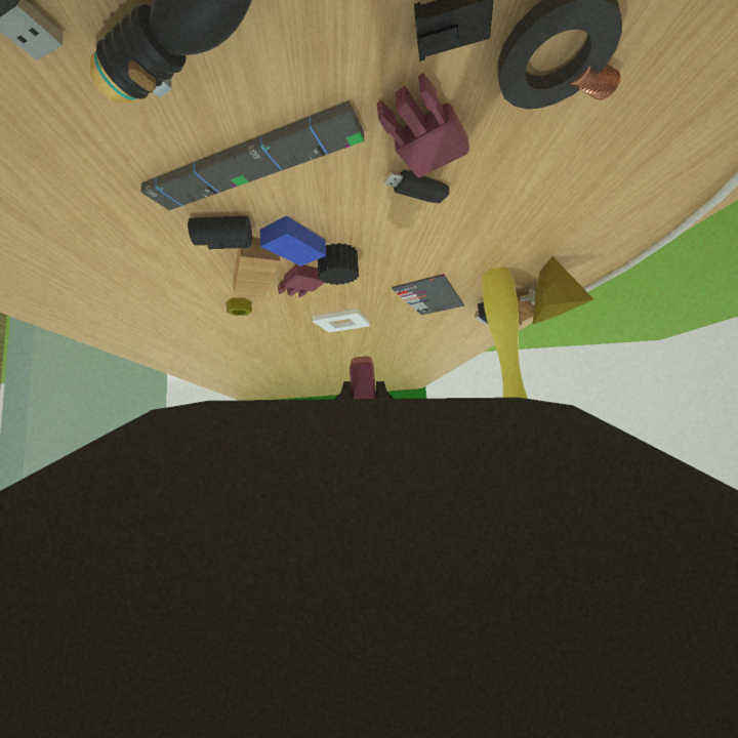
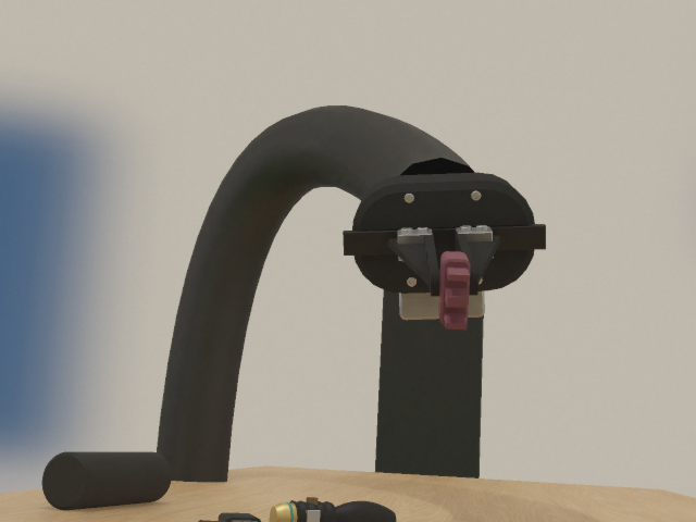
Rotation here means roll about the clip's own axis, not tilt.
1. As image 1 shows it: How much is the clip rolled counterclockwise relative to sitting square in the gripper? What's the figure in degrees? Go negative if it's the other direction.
4
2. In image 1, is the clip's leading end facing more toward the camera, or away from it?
away
